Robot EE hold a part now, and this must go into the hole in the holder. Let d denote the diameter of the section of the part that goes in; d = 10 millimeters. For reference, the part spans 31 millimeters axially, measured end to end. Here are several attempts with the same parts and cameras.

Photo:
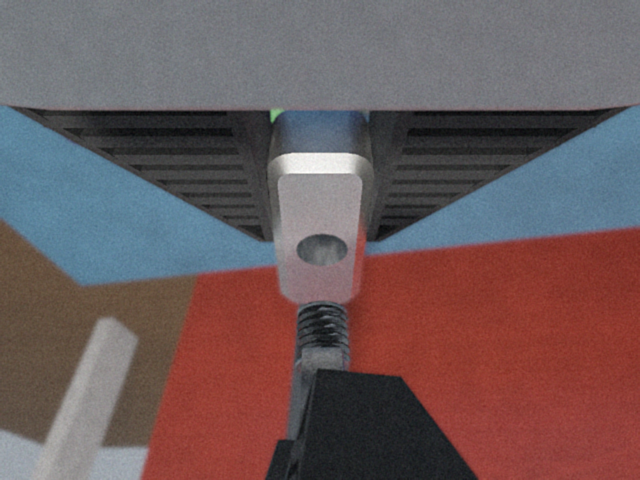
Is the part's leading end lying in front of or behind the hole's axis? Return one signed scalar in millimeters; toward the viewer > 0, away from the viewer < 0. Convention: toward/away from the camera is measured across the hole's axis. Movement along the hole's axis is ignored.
0.0
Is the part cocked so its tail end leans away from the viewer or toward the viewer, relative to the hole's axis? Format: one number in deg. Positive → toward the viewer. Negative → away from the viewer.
0
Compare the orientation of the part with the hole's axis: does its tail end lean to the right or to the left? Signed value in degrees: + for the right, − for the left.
0
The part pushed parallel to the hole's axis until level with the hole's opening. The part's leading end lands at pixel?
(322,250)

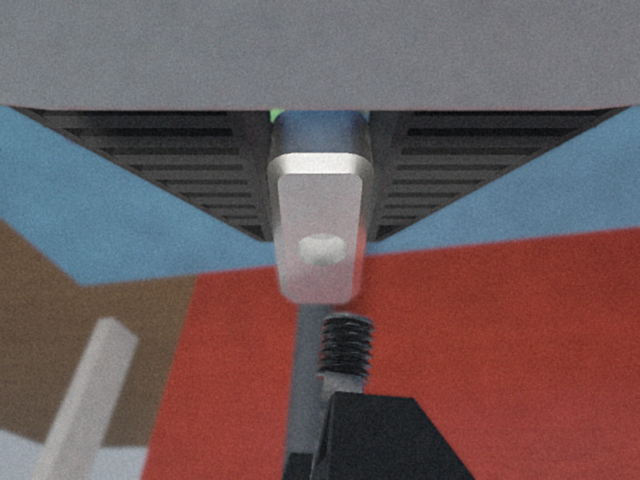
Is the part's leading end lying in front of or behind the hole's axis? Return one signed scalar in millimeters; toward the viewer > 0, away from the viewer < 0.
0.4
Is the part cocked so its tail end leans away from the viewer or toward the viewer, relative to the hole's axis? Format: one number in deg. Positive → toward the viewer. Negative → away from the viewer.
-14
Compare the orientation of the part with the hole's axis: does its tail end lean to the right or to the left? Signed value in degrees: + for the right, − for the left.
-9
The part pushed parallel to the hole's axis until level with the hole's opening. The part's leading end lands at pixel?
(345,248)

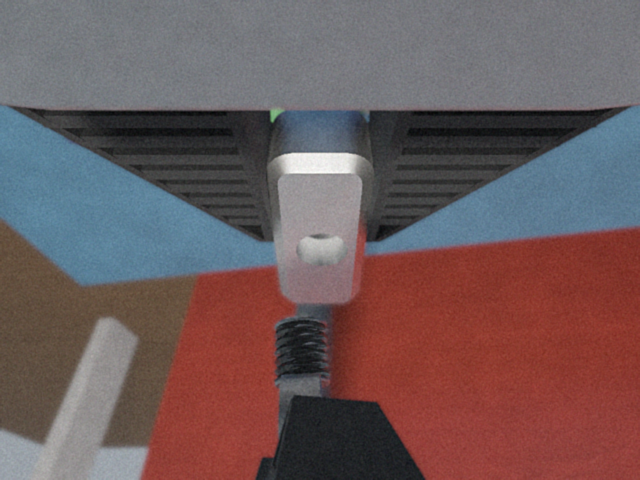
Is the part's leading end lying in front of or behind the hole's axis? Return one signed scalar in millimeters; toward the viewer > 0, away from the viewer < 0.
0.5
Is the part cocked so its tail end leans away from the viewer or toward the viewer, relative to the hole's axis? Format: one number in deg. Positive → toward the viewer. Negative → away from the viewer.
-9
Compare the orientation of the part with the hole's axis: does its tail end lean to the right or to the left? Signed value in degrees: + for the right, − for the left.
3
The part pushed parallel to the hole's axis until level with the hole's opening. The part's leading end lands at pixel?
(303,248)

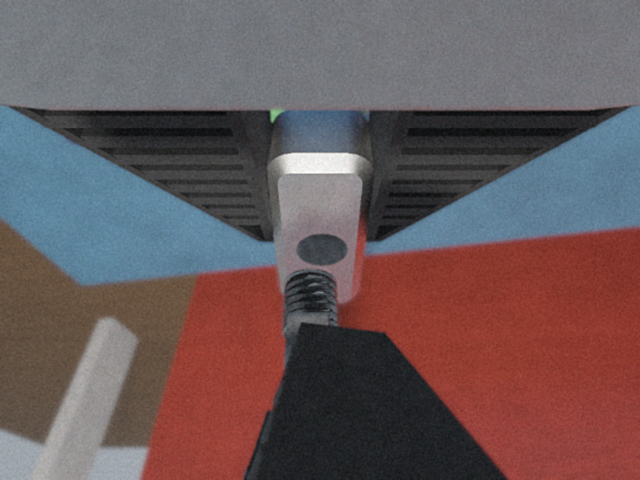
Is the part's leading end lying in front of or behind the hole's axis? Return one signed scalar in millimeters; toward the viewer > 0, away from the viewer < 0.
4.1
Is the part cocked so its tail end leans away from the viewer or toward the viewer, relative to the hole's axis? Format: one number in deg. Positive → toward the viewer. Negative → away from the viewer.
-2
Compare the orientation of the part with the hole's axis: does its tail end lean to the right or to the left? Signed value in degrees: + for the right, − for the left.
0
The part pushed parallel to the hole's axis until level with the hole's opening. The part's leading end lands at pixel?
(311,237)

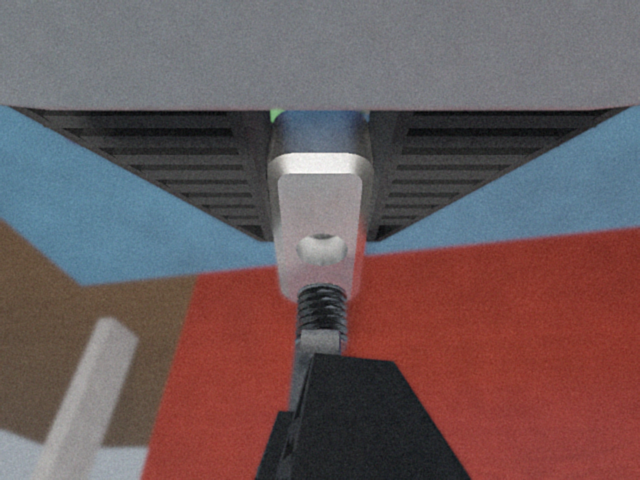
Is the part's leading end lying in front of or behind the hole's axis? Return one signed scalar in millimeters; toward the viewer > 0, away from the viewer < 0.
0.0
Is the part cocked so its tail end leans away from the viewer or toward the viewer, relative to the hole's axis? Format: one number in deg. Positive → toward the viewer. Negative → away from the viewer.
-5
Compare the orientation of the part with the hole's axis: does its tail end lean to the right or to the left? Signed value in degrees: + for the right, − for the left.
-1
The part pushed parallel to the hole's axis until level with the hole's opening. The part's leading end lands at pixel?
(322,250)

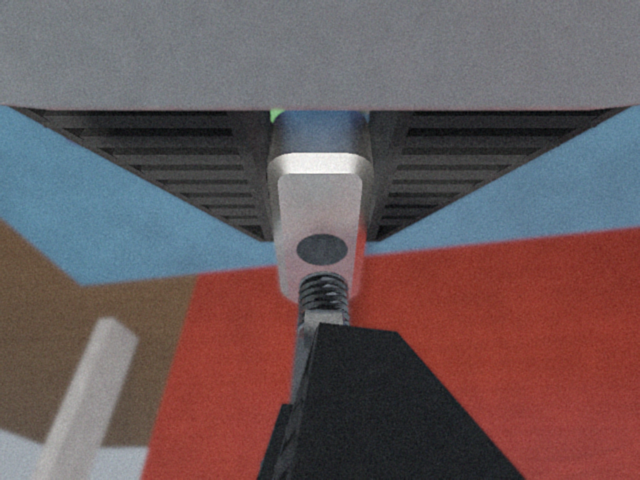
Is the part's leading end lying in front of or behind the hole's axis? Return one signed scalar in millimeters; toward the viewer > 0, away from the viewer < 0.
-0.1
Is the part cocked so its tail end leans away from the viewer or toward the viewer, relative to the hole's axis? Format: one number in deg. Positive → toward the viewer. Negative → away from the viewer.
0
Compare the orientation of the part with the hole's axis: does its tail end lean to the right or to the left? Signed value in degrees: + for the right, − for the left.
0
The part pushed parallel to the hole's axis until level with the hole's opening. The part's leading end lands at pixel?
(323,250)

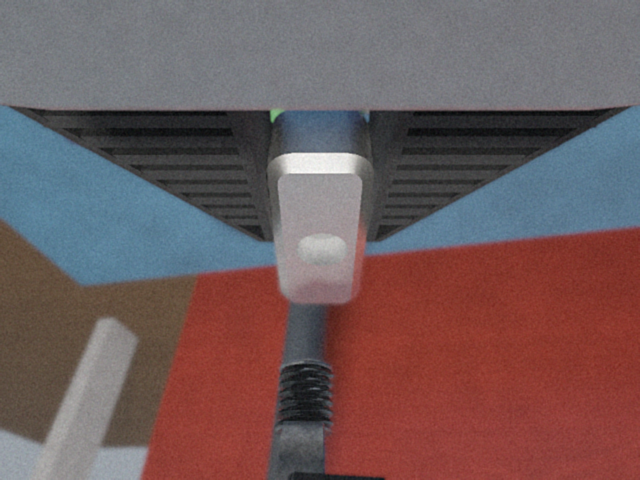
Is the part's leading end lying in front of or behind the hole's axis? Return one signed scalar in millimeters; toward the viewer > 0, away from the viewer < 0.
-2.6
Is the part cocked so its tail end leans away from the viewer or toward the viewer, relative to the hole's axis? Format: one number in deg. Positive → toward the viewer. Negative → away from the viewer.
-4
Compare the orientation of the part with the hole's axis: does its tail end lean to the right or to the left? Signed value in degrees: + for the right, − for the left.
-1
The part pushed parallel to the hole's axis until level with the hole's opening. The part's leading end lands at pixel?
(309,257)

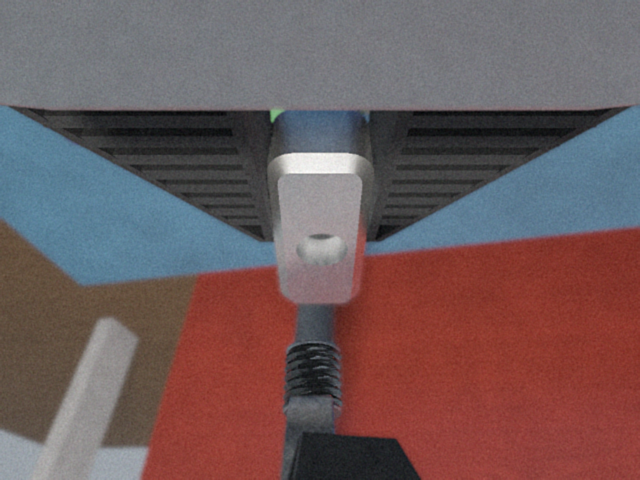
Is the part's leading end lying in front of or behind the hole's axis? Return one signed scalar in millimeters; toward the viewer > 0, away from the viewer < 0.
0.6
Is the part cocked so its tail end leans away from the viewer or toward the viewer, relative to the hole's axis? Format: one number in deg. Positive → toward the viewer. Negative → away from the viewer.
0
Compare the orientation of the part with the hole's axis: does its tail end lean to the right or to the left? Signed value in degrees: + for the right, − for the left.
0
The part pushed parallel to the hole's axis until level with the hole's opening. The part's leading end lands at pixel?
(314,248)
